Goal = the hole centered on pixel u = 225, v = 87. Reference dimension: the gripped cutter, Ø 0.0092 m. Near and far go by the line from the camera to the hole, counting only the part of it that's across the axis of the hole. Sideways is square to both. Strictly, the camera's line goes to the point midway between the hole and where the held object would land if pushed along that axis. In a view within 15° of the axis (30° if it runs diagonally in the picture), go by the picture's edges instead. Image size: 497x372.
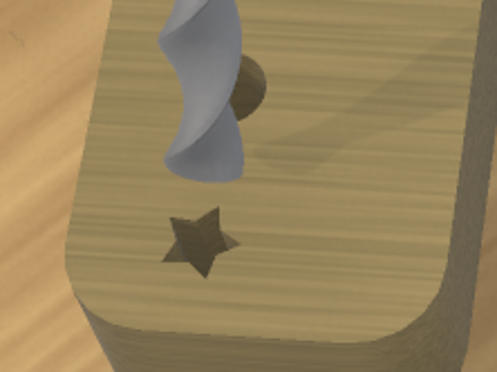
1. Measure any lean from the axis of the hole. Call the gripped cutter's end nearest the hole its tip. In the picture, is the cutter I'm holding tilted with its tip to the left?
Yes
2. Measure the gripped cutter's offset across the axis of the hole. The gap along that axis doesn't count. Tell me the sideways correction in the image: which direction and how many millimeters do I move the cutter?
Right, 5.7 mm
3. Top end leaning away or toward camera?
away
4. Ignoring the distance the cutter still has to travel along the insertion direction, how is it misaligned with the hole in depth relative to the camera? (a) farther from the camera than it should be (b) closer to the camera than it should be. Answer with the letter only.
b
